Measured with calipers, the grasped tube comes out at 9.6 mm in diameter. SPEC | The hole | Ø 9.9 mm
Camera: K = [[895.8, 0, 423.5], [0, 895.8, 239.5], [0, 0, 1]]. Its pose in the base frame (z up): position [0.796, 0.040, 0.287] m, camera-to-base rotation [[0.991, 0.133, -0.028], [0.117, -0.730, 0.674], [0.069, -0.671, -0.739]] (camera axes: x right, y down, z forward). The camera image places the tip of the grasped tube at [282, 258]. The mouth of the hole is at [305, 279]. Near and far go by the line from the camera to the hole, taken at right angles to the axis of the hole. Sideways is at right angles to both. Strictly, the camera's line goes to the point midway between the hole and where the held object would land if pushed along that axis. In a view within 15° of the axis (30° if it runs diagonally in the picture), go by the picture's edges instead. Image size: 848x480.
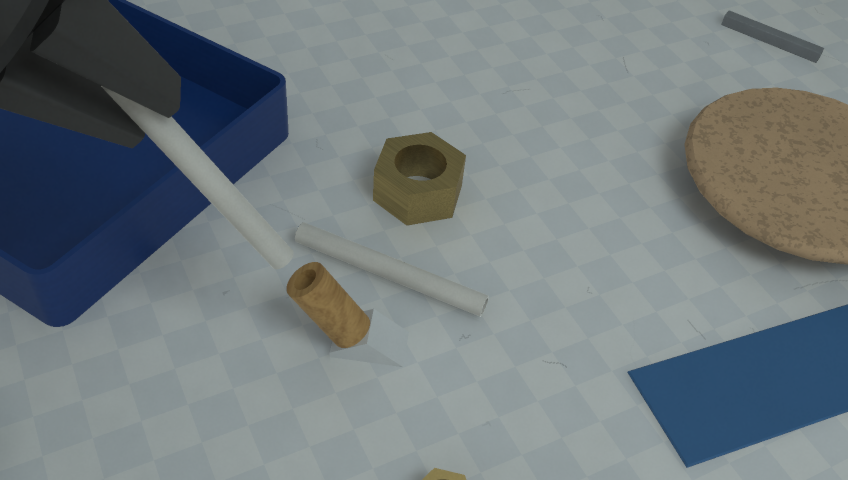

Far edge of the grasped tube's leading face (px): [277, 253]
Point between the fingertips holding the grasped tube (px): [157, 113]
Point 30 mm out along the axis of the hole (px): [258, 228]
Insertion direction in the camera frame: [0.48, 0.64, 0.61]
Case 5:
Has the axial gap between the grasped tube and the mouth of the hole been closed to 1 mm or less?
No
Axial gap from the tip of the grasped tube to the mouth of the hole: 18 mm
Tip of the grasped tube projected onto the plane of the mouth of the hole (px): [309, 288]
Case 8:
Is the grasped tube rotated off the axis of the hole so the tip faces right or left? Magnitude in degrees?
0 deg
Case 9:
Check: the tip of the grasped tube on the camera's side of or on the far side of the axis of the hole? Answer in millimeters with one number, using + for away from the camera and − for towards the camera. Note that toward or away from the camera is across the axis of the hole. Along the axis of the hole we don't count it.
-6
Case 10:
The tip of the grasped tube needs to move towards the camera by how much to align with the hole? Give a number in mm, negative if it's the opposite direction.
-6
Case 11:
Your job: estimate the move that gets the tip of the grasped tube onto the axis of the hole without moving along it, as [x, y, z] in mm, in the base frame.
[-3.0, 5.5, -1.9]
